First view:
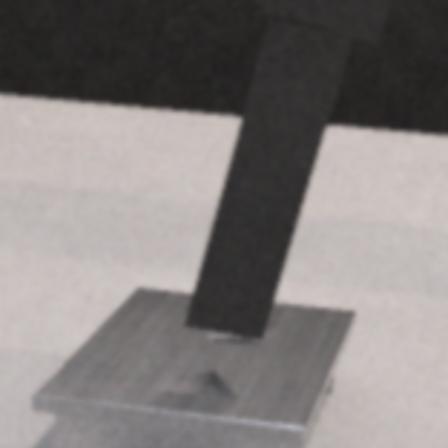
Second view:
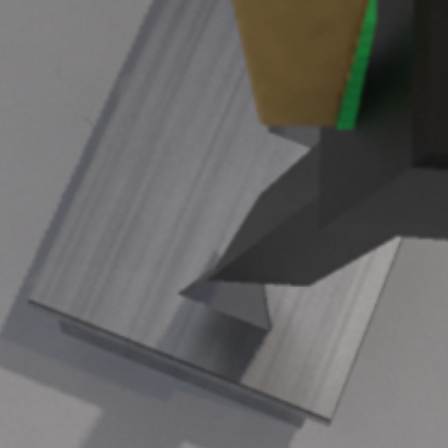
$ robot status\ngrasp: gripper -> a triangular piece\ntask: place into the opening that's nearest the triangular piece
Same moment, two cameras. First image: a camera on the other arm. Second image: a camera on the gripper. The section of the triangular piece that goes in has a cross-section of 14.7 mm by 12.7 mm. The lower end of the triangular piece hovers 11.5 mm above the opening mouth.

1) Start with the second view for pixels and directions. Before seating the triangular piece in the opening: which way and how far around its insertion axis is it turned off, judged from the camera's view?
counterclockwise 22°
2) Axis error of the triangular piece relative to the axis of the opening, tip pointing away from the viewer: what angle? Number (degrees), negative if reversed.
7
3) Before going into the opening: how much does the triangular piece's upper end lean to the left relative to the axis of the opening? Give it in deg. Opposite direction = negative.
-12
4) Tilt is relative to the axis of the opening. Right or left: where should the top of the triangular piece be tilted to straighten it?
left
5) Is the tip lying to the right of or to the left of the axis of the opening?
right
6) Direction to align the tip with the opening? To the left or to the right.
left
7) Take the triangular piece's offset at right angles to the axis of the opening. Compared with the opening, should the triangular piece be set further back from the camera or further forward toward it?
Further forward
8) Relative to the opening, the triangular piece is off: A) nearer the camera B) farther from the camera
B
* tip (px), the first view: [219, 323]
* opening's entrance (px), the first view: [203, 386]
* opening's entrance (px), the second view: [235, 286]
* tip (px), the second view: [258, 254]
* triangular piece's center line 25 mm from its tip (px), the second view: [310, 215]
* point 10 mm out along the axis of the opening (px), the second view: [239, 263]
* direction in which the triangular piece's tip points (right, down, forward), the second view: [-0.23, 0.07, 0.97]
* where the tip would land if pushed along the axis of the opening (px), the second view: [252, 281]
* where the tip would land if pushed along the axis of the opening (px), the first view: [216, 384]
